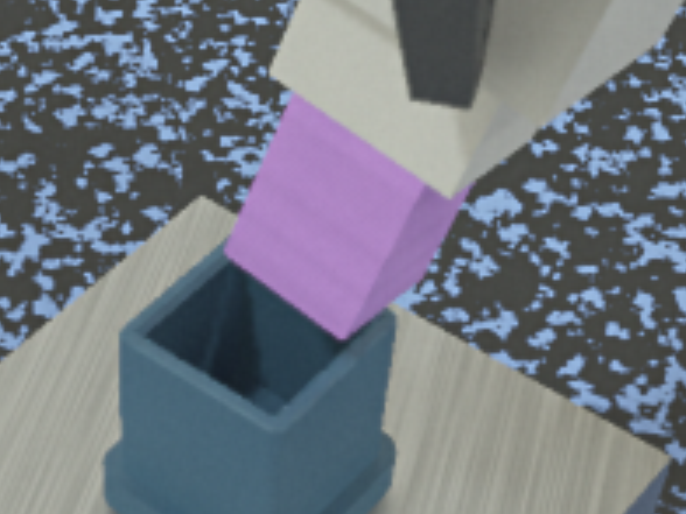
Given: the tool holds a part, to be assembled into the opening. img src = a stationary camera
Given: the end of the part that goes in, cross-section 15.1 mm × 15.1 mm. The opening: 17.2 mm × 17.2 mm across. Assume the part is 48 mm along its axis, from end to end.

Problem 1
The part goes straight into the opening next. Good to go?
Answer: Not yet. Tilt the part's rear end 16° left and 7° to the near side, pivoting on its lower end. Shift the part 5.9 mm left and 1.1 mm to the far side. Then guide it straight in.
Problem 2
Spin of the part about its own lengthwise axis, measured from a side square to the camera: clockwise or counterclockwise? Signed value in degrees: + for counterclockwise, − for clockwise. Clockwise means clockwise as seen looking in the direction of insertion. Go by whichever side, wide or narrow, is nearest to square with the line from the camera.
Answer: -18
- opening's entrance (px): (258, 323)
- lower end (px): (321, 269)
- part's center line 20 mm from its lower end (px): (397, 113)
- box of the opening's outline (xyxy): [143, 243, 374, 411]
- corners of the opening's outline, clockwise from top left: (143, 330), (244, 243), (374, 316), (274, 411)
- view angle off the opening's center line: 44°
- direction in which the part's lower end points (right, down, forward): [-0.26, 0.71, 0.66]
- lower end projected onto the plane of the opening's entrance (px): (314, 336)
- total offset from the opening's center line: 6.0 mm
